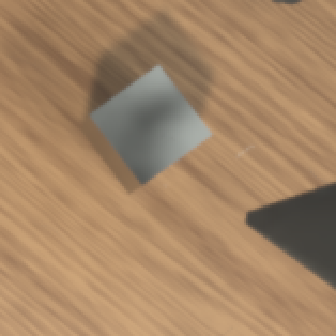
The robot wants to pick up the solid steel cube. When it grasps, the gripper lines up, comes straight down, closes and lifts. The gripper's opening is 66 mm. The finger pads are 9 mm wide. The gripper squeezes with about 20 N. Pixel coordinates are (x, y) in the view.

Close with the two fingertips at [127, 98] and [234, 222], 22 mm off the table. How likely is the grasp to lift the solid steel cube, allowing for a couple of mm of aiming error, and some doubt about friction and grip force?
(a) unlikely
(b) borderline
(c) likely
a
